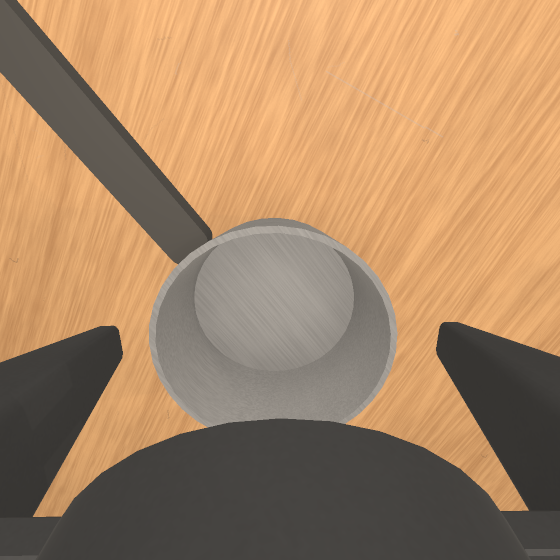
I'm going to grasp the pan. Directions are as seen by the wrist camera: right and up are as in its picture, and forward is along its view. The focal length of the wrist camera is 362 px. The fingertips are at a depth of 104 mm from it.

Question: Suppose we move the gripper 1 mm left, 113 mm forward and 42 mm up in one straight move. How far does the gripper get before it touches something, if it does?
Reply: About 81 mm

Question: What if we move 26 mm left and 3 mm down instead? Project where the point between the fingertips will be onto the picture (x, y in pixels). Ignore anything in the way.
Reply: [187, 350]

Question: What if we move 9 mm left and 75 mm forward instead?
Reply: [261, 314]
